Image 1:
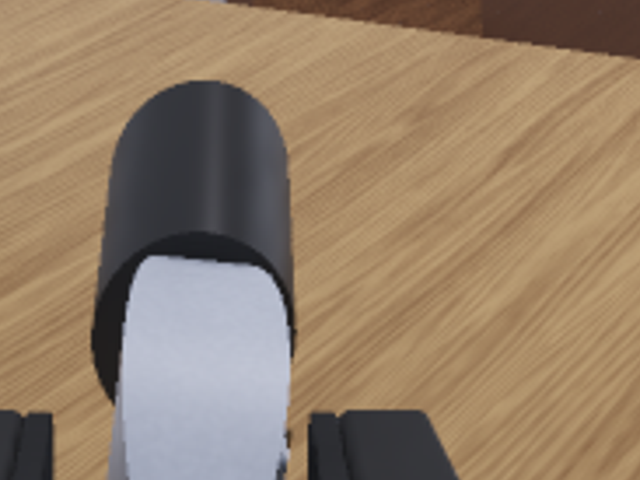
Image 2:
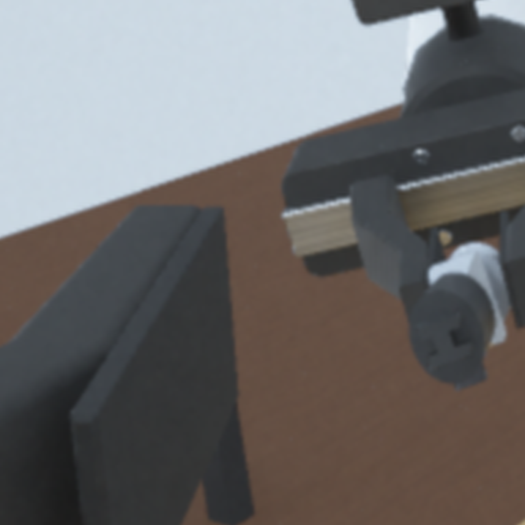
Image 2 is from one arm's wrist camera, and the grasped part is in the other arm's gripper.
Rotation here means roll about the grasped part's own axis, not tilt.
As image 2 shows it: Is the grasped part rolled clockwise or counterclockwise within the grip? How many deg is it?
6.3° counterclockwise

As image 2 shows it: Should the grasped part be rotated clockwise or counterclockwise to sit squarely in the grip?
clockwise
